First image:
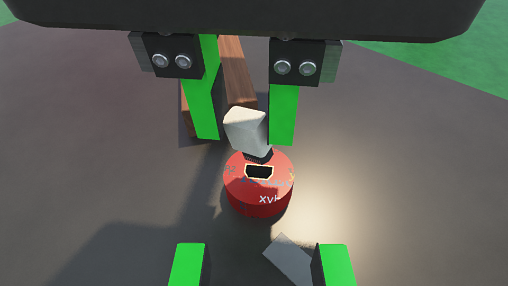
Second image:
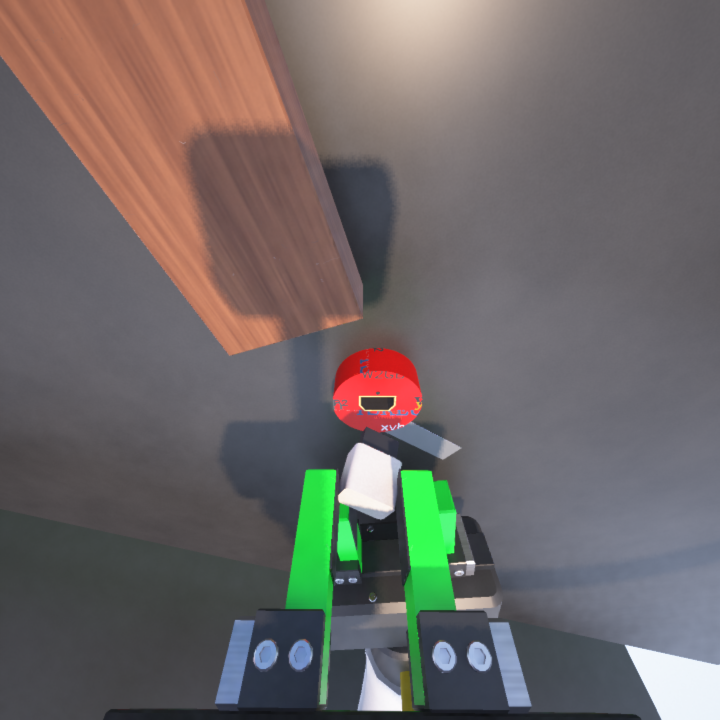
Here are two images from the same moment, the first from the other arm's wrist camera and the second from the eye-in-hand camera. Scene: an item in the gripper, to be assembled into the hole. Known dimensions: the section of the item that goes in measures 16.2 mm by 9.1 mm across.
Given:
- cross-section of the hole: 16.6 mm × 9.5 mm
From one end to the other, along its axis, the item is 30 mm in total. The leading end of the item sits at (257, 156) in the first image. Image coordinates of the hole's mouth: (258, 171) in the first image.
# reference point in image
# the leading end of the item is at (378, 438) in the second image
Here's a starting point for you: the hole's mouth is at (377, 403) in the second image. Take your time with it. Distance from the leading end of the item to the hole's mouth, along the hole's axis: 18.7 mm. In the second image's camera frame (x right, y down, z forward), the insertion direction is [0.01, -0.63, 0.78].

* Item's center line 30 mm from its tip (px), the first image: (243, 117)
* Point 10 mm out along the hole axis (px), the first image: (258, 162)
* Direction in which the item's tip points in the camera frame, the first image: [0.24, 0.66, 0.71]
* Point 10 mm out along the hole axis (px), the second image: (378, 419)
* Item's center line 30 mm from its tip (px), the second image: (364, 504)
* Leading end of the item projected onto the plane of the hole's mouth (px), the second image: (376, 407)
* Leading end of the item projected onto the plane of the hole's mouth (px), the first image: (258, 175)

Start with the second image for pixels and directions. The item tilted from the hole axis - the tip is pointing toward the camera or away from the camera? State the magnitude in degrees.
Away, 1°

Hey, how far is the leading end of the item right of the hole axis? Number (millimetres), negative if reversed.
-0.2

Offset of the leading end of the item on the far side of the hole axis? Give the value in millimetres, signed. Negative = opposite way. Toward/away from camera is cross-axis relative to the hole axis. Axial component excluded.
+2.7

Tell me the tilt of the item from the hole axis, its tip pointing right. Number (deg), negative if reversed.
+12

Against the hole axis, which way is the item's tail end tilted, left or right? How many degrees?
Left, 12°

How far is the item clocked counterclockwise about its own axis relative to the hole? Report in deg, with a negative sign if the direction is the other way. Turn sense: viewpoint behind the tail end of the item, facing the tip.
-23

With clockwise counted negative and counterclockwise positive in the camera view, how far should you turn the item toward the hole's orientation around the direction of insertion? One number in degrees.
+23°

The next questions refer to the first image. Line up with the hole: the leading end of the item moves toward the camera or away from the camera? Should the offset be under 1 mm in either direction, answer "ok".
Away

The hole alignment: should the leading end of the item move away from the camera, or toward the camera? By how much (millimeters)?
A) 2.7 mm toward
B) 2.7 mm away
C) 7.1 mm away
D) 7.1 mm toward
B

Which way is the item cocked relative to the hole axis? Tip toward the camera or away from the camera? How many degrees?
Toward, 2°
